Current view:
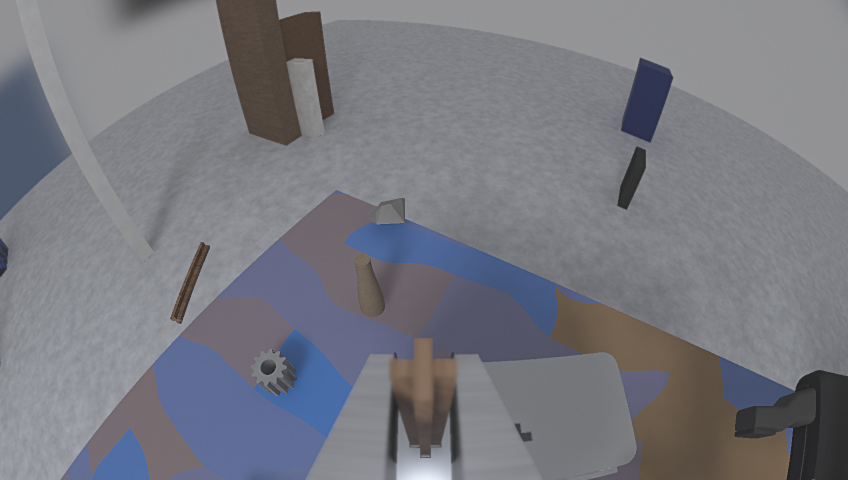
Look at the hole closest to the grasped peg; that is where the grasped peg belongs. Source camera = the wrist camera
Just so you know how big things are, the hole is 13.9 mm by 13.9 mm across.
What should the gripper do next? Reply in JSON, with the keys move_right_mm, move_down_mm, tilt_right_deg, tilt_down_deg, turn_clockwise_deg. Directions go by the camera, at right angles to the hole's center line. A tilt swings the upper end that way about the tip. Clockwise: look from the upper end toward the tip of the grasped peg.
{"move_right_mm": 0.0, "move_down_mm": 0.0, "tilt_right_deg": 0, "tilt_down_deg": 0, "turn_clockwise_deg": 0}
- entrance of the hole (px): (425, 442)
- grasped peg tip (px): (425, 441)
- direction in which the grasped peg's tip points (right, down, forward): [0.01, 0.69, 0.73]
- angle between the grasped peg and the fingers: 90°
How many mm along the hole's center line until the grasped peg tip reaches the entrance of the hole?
Hard to tell when looking along the axis: probably 0 to 9 mm. A side view would help.
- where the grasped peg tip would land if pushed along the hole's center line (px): (425, 442)
